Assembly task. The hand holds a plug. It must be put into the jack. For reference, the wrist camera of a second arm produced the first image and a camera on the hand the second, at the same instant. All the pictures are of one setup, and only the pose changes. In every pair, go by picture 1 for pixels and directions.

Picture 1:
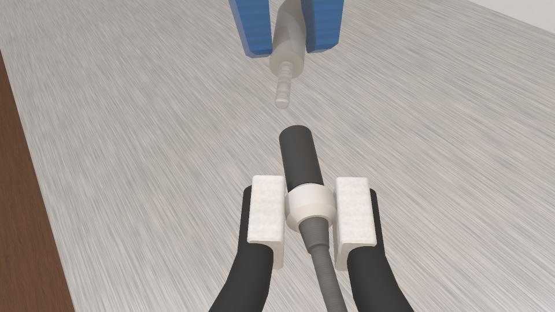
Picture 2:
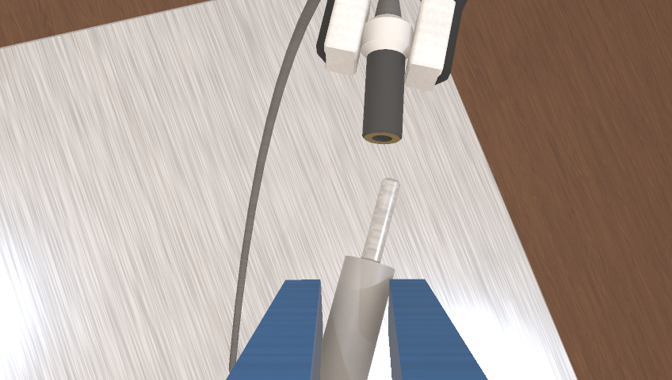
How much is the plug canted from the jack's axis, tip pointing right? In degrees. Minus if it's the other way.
-11
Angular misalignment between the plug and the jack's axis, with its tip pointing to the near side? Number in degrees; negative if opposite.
3
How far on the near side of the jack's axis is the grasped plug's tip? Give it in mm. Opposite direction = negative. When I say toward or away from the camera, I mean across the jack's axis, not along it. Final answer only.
2.7

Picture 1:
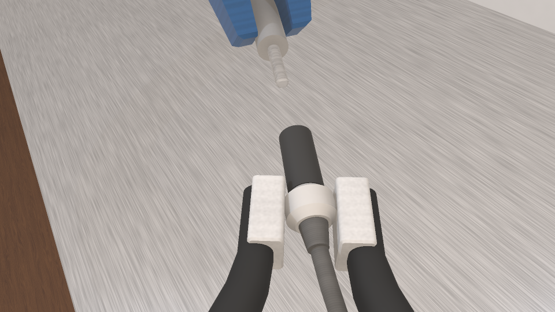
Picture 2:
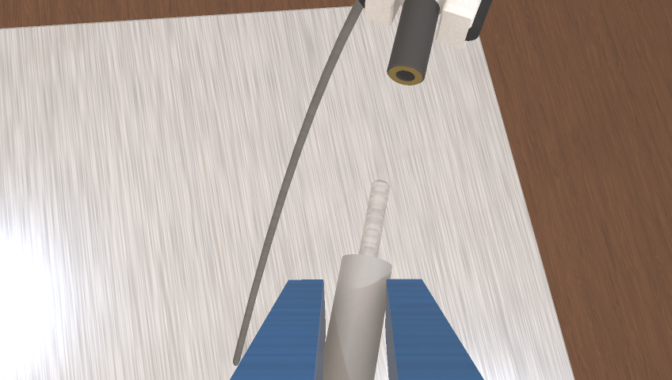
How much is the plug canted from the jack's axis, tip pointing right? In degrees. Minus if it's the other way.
2
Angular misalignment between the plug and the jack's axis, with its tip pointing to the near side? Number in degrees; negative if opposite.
-3
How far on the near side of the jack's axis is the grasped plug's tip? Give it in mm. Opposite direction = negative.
-2.9

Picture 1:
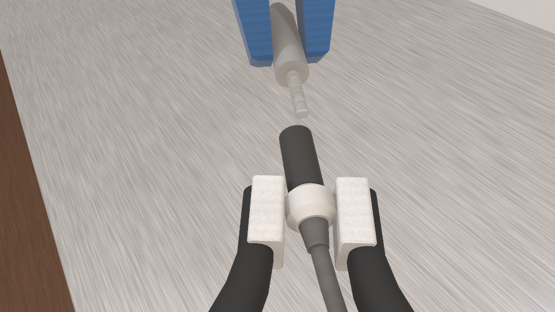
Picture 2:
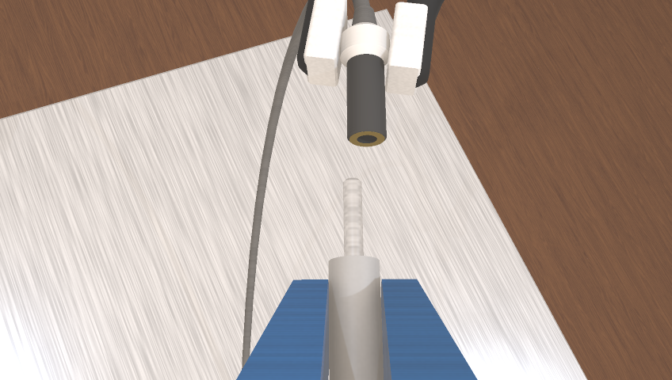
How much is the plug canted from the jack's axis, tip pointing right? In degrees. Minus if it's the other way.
0
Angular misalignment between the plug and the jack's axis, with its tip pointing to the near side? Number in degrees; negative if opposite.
-1
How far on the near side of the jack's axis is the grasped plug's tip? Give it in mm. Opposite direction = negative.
-1.8

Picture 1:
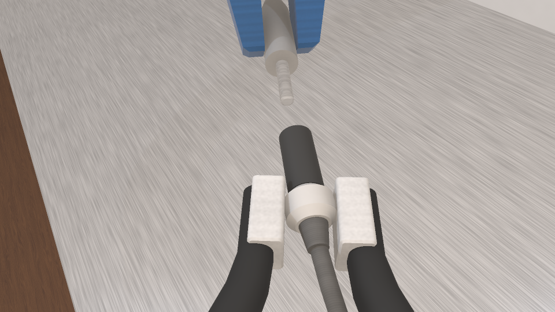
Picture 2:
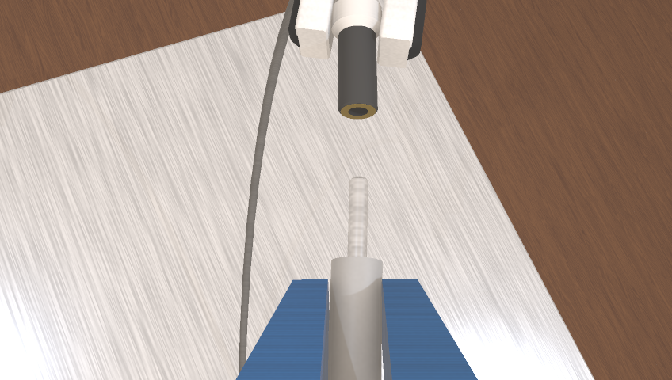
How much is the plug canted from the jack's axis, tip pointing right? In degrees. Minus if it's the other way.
-2
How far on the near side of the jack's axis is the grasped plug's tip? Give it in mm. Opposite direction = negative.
-1.3

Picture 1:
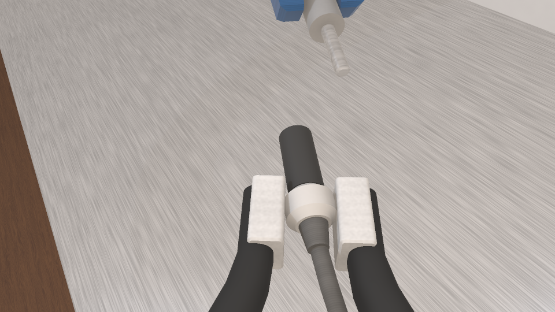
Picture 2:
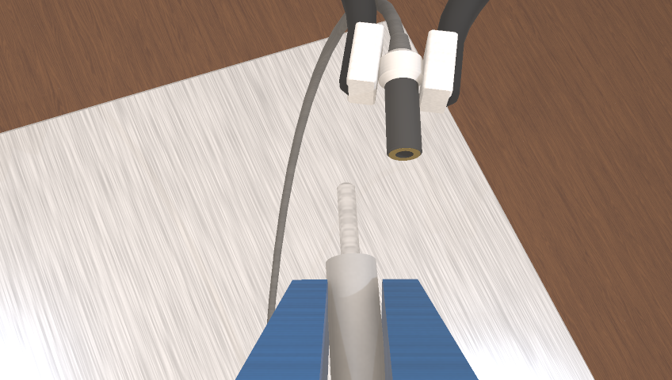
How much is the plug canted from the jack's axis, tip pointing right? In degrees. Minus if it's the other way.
1
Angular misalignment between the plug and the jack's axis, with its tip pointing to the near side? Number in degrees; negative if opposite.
-8
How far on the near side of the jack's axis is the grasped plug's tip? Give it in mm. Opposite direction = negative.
6.1
